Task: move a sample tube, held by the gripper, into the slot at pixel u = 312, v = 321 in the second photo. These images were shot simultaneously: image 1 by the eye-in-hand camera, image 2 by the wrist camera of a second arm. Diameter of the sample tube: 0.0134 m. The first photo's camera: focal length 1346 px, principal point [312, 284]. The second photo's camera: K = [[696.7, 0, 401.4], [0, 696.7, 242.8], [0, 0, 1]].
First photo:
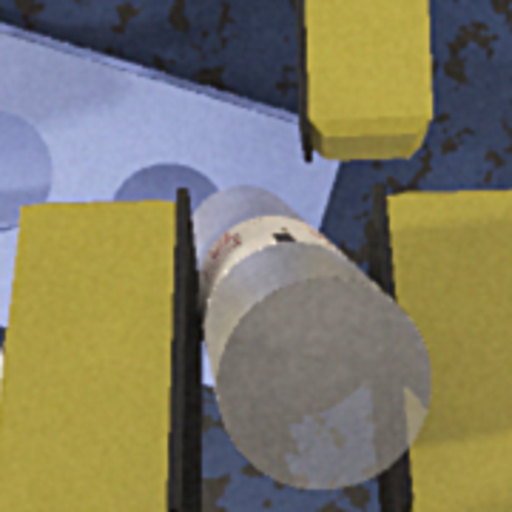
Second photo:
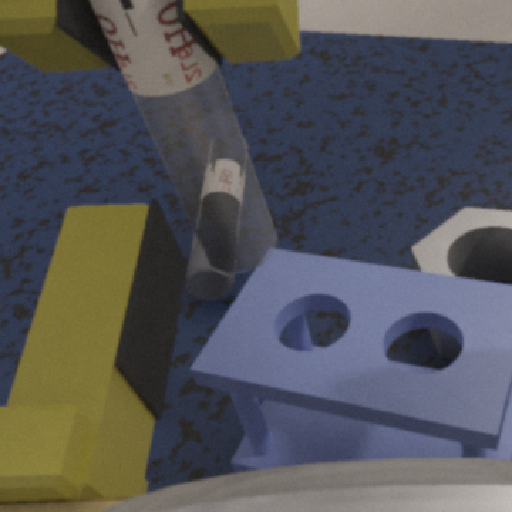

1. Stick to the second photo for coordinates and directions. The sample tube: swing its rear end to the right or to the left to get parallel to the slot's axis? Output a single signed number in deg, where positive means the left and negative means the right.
-4
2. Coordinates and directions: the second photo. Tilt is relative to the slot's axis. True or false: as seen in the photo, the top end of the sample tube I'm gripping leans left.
True
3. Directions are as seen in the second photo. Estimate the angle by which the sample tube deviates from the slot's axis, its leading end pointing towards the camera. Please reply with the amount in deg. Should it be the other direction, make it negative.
0
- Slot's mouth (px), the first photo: [168, 224]
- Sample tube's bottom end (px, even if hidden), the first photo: [243, 242]
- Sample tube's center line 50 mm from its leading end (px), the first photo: [286, 317]
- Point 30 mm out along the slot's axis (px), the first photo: [156, 259]
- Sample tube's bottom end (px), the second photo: [243, 250]
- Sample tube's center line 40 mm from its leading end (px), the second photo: [166, 55]
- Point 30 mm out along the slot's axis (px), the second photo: [284, 207]
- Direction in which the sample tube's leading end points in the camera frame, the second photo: [0.14, 0.73, 0.67]
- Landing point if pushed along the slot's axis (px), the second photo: [266, 325]
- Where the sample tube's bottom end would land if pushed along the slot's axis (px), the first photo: [241, 219]
